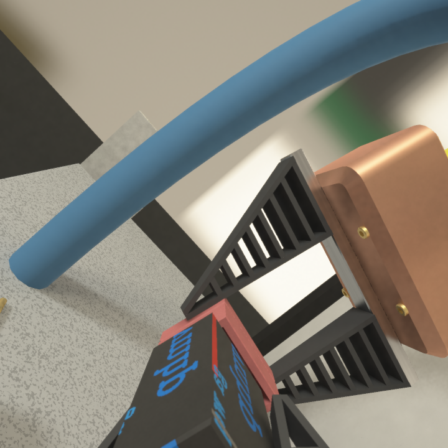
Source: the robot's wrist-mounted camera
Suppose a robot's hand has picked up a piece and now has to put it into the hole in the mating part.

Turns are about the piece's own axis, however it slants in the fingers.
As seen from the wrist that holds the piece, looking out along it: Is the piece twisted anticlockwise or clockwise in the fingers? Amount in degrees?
31° anticlockwise
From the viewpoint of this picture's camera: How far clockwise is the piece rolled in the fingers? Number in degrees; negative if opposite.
-31
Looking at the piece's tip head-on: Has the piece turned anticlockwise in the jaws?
no
